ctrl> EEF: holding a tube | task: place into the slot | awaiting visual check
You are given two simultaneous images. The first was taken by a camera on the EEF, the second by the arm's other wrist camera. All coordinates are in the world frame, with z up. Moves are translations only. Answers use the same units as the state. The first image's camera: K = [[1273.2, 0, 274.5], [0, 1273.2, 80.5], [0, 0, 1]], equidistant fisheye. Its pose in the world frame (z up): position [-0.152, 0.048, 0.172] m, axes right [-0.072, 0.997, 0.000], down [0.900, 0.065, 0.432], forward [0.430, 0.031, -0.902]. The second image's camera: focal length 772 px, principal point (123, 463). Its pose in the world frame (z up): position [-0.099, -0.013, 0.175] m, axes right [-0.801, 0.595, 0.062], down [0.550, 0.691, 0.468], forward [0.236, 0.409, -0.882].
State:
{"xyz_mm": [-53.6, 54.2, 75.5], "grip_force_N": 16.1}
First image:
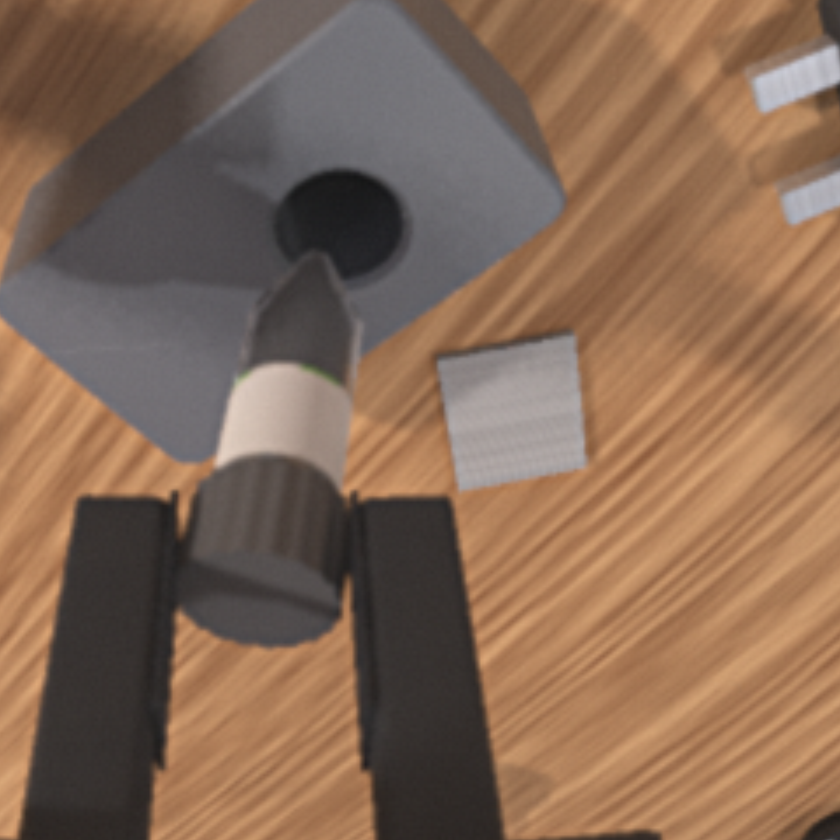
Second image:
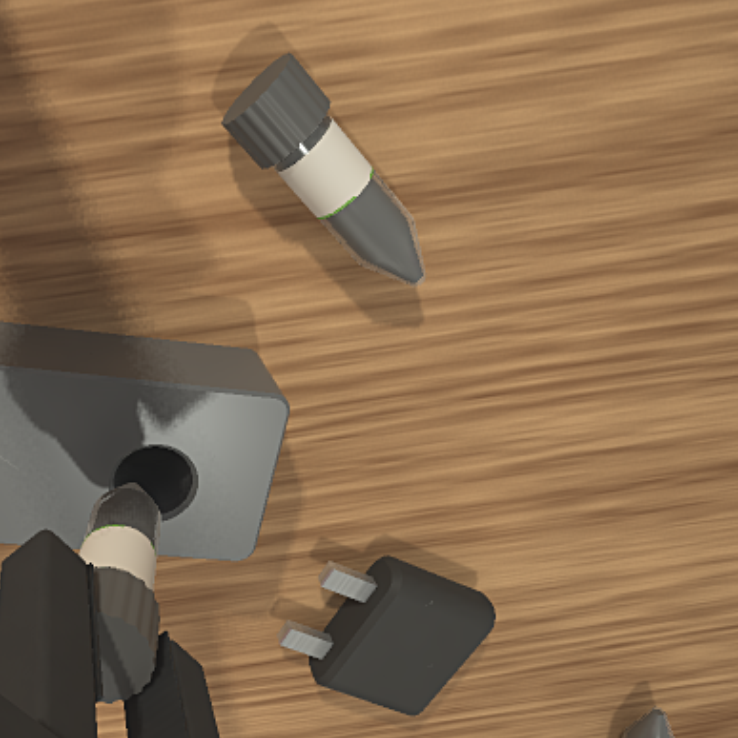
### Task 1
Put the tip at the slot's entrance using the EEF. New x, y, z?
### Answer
[-57.5, 56.9, 73.9]
